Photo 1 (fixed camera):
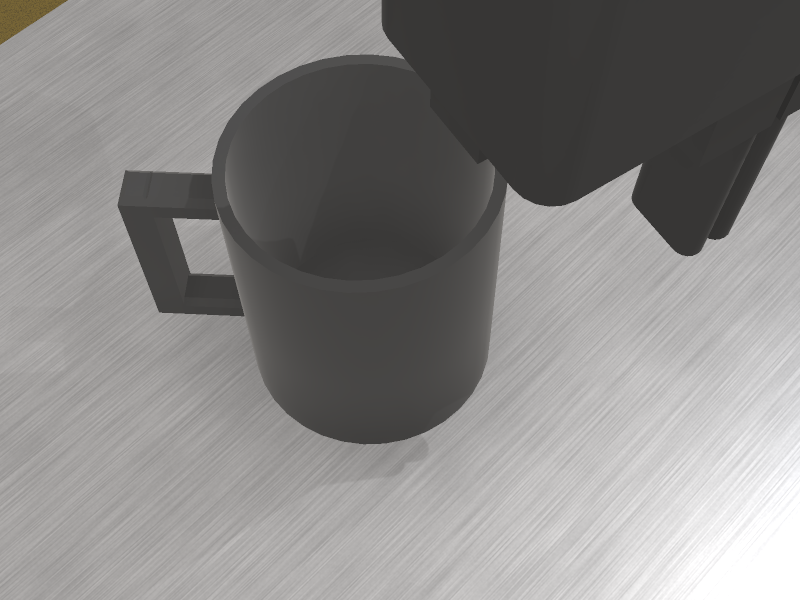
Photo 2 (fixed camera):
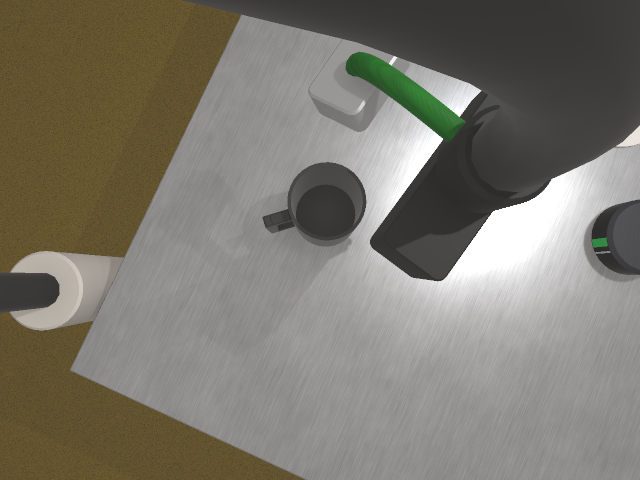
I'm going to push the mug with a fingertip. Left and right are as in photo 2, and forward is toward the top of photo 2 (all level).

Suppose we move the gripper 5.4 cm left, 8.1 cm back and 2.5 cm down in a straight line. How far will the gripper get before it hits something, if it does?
All the way
